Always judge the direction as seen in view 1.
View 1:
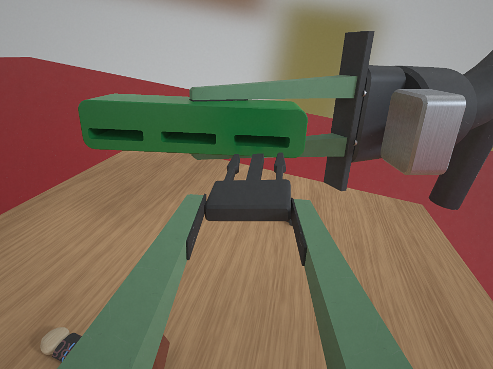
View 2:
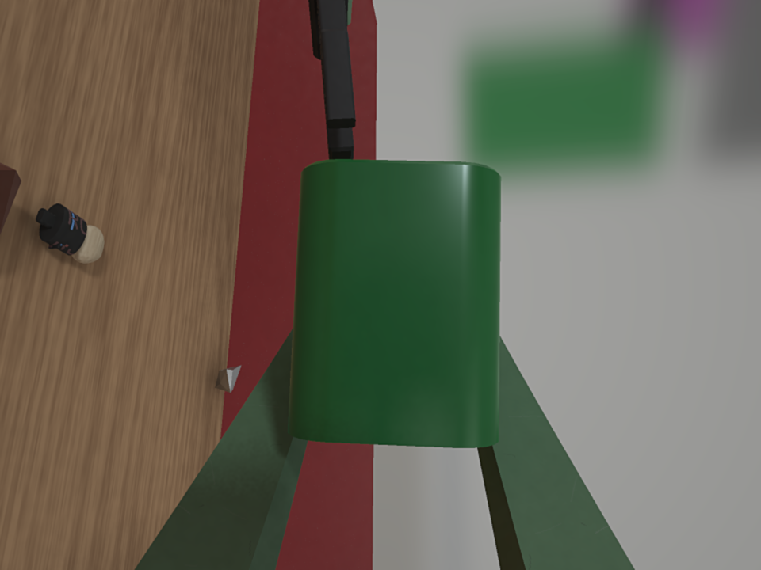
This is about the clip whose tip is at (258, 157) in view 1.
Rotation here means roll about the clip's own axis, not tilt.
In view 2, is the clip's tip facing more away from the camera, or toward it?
Toward

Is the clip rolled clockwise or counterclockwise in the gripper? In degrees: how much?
Counterclockwise, 7°
